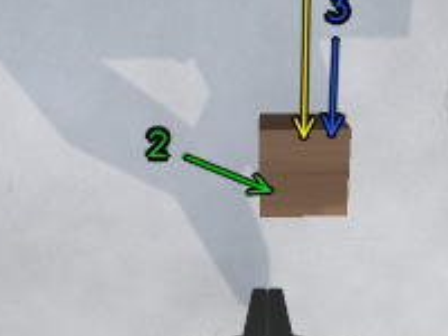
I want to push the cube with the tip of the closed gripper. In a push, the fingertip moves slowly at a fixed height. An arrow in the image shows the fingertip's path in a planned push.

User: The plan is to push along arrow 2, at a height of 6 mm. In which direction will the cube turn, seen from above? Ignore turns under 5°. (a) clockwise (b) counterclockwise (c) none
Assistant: b
